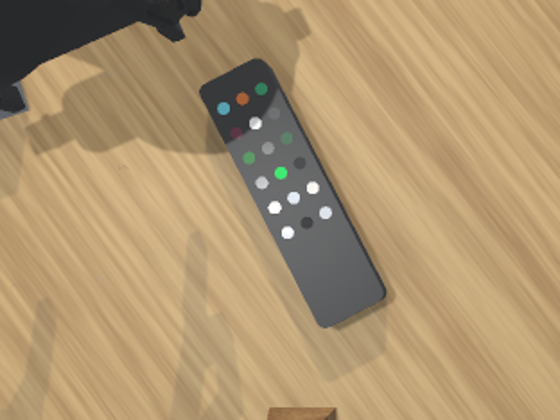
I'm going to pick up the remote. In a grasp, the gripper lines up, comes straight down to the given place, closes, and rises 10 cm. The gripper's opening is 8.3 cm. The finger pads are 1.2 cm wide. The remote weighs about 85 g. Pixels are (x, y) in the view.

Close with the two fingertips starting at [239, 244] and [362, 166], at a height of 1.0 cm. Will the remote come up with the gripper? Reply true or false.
true
